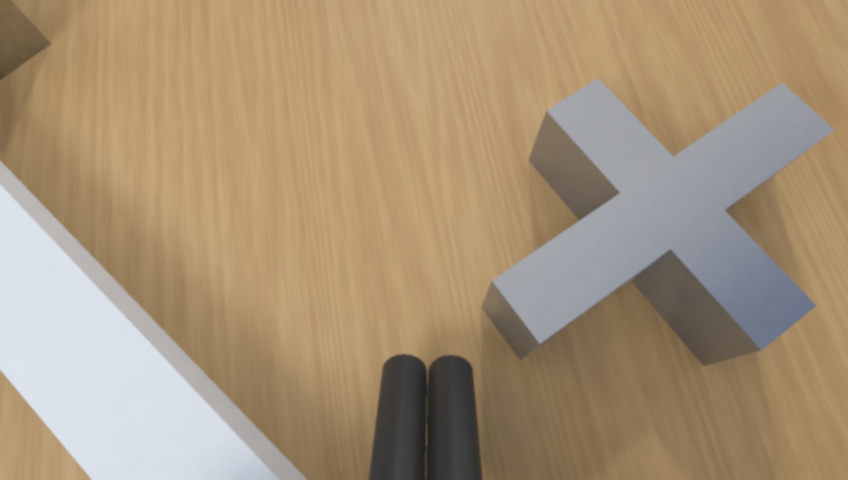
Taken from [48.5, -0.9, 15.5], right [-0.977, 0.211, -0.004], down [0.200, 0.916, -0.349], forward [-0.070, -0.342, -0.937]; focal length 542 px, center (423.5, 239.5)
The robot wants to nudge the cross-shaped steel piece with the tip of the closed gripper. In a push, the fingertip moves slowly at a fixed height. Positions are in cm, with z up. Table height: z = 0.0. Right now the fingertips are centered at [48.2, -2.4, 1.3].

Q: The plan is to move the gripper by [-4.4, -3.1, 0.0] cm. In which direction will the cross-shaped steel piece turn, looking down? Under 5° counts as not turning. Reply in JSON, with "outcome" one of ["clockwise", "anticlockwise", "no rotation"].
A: {"outcome": "clockwise"}
